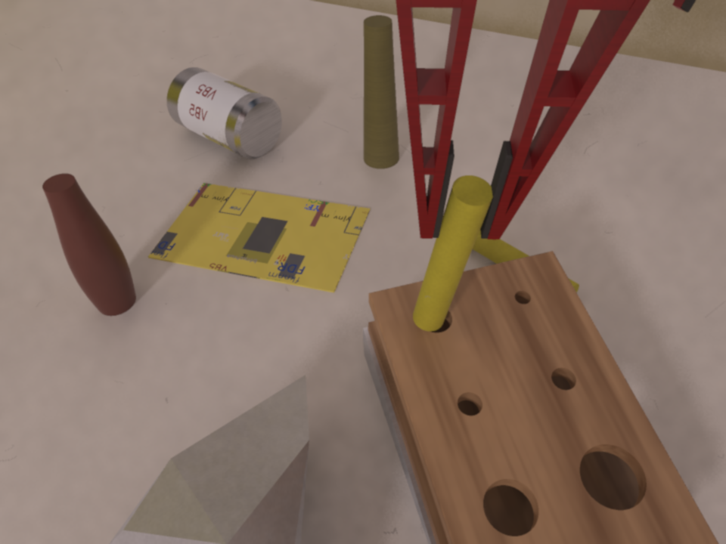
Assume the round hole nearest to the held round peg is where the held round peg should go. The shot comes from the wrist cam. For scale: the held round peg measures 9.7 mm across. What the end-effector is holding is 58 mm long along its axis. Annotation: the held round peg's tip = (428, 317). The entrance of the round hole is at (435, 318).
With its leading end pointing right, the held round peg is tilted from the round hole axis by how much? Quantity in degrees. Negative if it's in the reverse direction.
-5
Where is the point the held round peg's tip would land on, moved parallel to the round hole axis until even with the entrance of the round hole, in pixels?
(428, 318)
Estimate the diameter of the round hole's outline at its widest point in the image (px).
33 px
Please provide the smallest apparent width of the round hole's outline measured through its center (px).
28 px
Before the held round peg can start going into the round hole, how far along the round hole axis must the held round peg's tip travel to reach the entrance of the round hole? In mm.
0.6 mm
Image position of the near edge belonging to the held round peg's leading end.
(425, 330)
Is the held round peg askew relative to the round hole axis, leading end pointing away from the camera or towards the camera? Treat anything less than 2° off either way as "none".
none
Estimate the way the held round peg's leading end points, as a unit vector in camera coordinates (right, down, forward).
[-0.10, 0.58, 0.81]
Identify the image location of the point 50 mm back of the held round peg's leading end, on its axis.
(465, 211)
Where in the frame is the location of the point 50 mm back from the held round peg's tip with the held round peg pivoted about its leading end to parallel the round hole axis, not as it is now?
(446, 211)
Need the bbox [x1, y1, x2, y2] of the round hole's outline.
[419, 304, 452, 332]
